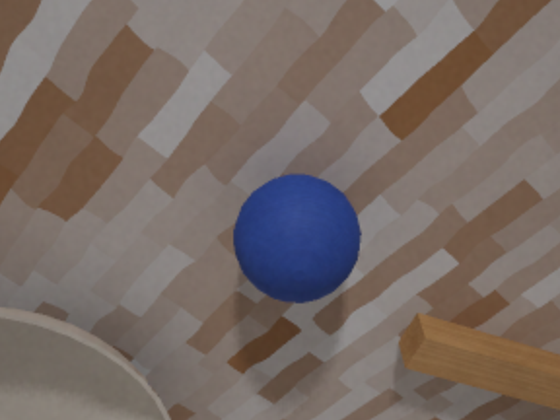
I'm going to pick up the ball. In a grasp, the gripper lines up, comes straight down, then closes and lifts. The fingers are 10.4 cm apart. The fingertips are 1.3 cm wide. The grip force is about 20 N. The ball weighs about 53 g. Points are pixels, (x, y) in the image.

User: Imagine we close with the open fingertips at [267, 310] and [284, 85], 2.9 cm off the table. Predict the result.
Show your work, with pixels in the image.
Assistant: Way in: clear.
The fingers overlap it by 2.6 cm from their tips.
Width at the pads: 5.2 cm
Once gripped, the pads press on it about 20° from head-on.
Weight: about 53 g
Center of mass: [297, 239], 1.1 cm horizontally from the middle of where it's gripped
The pads can hold that.
Answer: It's held firmly, and lifts cleanly.
